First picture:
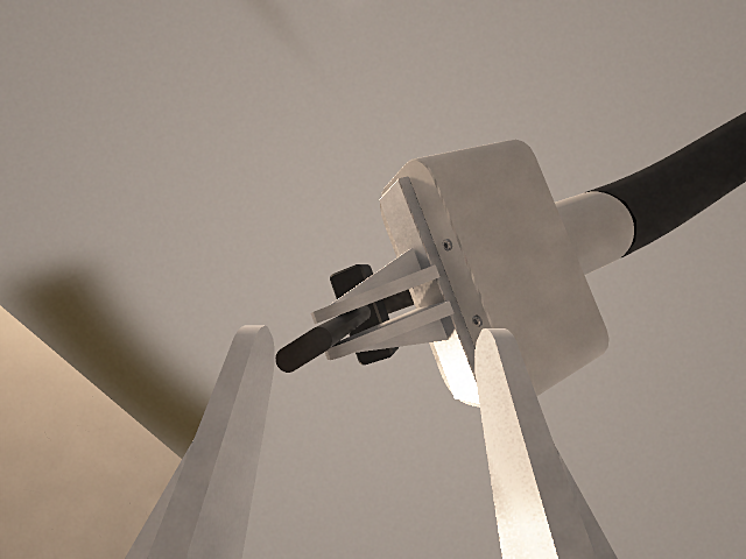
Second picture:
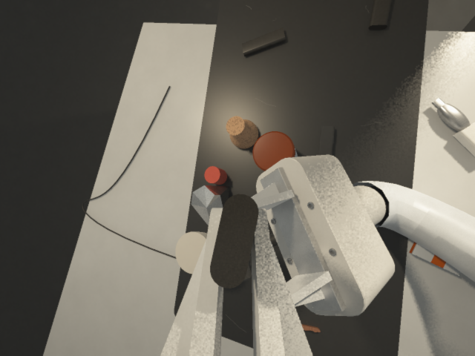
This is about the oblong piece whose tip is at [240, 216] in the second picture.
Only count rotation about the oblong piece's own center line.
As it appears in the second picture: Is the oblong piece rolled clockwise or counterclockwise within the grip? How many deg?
Clockwise, 12°
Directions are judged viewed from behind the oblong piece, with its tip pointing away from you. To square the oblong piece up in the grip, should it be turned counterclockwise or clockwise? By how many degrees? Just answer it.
Counterclockwise, 12°
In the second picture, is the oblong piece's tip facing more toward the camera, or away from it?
Away
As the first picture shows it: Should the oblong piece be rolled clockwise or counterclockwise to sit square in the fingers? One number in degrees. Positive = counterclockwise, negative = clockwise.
-12
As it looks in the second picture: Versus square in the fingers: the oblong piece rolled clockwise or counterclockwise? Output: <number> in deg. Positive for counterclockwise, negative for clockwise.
-12
